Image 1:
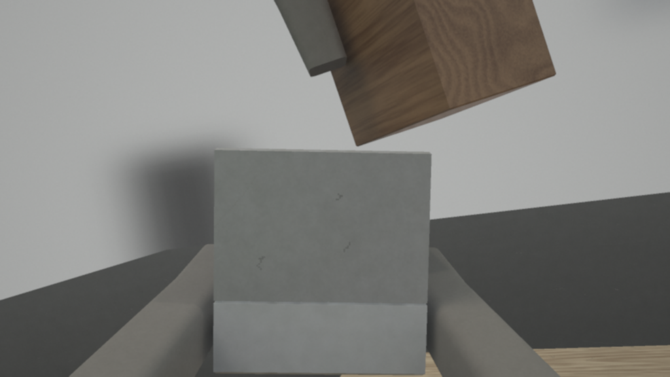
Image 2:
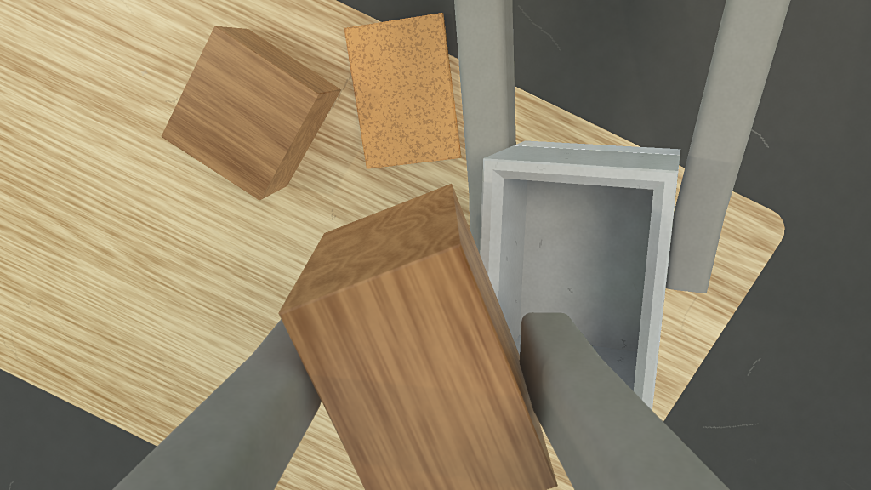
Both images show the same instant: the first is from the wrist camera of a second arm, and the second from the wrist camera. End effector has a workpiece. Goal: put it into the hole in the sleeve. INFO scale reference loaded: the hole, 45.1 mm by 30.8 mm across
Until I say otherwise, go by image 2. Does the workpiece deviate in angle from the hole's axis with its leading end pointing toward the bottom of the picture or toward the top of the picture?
Up

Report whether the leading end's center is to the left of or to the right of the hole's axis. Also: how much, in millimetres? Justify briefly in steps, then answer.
Leading end at [425, 298], hole at [567, 290]
Gap along the axis ≈ 9.1 mm
Pushed straight in, it lands at [439, 286]
Its miss has a component of 127.7 px to the left
Scale that way ≈ 4.45 px/mm
Offset = 127.7 / 4.45 = 28.7 mm
Answer: 28.7 mm left

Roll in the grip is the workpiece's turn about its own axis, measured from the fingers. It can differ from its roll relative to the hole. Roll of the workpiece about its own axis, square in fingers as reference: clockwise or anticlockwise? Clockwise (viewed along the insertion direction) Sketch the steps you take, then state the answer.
Across its leading end, its midline runs from [364, 321] to [488, 275]
Square in the fingers, that would run from [359, 297] to [492, 299]
So it's rolled about 22° anticlockwise
Answer: Anticlockwise

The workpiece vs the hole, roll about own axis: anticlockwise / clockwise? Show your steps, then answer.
Across its leading end, its midline runs from [364, 321] to [488, 275]
Matched to the hole, that would run from [359, 297] to [492, 299]
So it's rolled about 22° anticlockwise
Answer: Anticlockwise
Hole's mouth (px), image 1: [323, 151]
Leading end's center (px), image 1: [445, 115]
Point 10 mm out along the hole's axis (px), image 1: [324, 107]
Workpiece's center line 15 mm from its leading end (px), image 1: [425, 54]
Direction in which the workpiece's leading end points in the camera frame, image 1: [0.32, 0.95, 0.04]
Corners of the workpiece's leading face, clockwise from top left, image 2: [324, 232], [451, 183], [521, 360], [402, 403]
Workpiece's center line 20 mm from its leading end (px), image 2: [425, 335]
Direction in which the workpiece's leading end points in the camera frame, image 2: [-0.01, -0.27, 0.96]
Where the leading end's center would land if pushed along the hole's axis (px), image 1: [444, 153]
